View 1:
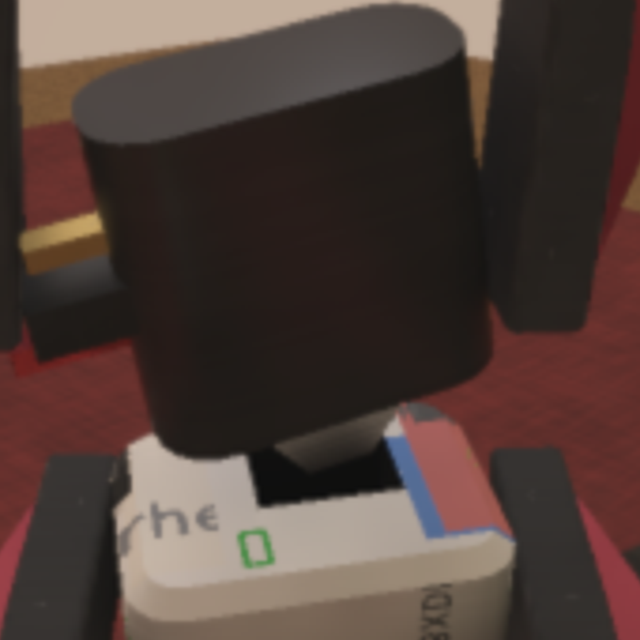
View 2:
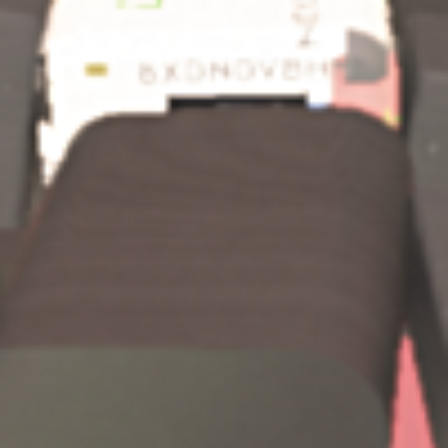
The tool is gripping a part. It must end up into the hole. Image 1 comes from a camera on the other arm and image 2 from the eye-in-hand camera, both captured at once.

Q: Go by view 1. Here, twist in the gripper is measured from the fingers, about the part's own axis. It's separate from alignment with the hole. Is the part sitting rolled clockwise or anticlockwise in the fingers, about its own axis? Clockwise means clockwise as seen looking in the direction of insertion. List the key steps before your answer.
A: Across its tip, its midline runs from (303,460) to (364,441)
Square in the fingers, that would run from (302,457) to (366,444)
So it's rolled about 9° anticlockwise
So: Anticlockwise
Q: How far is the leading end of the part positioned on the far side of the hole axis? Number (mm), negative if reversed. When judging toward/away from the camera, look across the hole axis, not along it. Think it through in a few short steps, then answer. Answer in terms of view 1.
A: View 1: tip at (334,450), hole at (322,468)
View 2: tip at (251,121), hole at (238,131)
Let g be the gap along the axis, d the offset away from view 1's camera, and s the offset to the right in view 1
s ≈ 1.0 mm
In view 1 it looks 1.6 mm out along the axis: 0.78 g + 0.63 d = 1.6
In view 2 it looks -1.0 mm out along the axis: 0.56 g - 0.82 d + 0.13 s = -1.0
Solving: g = 0.6 mm, d = 1.8 mm
So: +1.8
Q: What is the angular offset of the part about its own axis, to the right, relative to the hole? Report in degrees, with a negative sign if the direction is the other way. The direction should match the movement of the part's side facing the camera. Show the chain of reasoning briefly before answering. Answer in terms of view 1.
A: Across its tip, its midline runs from (303,460) to (364,441)
Matched to the hole, that would run from (302,458) to (365,443)
So it's rolled about 6° to the right
So: +6
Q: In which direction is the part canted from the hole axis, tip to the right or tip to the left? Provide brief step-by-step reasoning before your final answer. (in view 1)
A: Tip at (334,450)
30 mm back along its center line: (285,166)
If it were straight, that would be at (337,155)
The difference has a component of 51.4 px to the left
At about 12.29 px/mm, that's 51.4 / 12.29 = 4.2 mm
Its back end leans asin(4.2 / 30) = 8° that way, so its tip points to the right
So: Right
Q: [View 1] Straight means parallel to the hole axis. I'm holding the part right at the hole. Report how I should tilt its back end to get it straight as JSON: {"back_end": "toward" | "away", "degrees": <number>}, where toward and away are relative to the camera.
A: {"back_end": "away", "degrees": 3}
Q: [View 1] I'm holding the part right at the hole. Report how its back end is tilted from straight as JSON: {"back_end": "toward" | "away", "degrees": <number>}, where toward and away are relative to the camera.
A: {"back_end": "toward", "degrees": 3}
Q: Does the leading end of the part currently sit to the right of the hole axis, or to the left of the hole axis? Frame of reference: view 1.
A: Right
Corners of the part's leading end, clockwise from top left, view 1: (297,449), (358,429), (371,452), (309,472)
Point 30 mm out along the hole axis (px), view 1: (324,171)
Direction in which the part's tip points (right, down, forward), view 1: [0.14, 0.87, 0.46]
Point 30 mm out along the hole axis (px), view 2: (233,353)
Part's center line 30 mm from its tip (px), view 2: (193,345)
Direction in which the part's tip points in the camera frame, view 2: [0.19, -0.42, 0.89]
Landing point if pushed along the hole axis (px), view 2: (251,117)
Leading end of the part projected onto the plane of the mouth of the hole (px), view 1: (334,456)
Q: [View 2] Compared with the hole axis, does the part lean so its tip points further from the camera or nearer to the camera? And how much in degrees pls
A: Nearer, 1°
